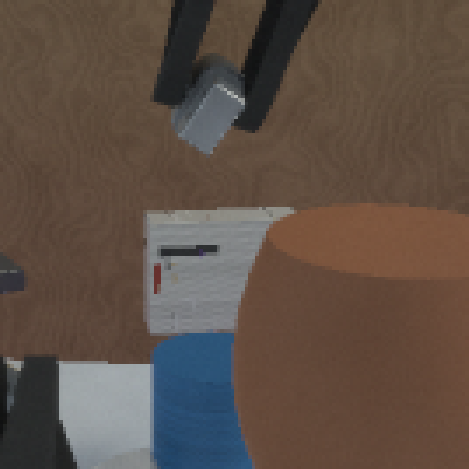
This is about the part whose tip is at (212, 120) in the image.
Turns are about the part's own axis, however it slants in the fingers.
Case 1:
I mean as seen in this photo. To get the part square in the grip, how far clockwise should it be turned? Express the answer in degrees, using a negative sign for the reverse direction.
-15
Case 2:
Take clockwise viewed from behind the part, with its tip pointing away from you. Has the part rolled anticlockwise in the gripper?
Yes
